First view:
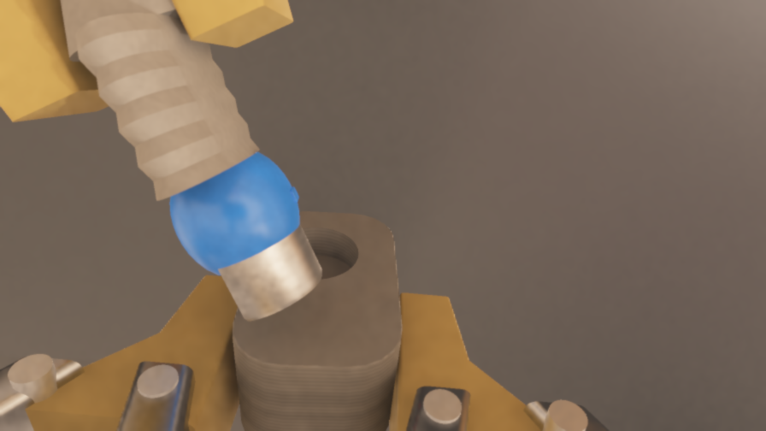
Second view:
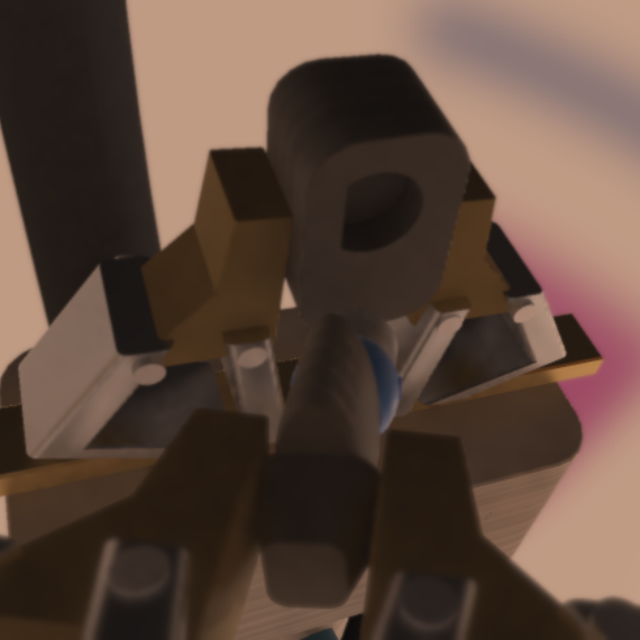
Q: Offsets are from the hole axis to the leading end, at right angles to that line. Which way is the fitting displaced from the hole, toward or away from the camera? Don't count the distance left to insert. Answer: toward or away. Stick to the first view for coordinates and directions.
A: toward

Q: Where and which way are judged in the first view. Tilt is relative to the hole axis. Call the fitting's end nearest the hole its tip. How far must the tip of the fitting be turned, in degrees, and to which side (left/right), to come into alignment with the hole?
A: 24 degrees, left

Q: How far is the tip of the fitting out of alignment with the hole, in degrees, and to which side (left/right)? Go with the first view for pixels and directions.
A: 24 degrees, right

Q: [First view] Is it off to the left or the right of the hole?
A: left

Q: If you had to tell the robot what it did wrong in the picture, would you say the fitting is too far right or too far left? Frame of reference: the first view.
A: I'd say it's too far left.

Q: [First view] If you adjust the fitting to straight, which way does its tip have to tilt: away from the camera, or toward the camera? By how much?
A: Away from the camera, 22 degrees

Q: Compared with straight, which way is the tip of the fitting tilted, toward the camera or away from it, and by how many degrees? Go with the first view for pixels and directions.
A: Toward the camera, 22°
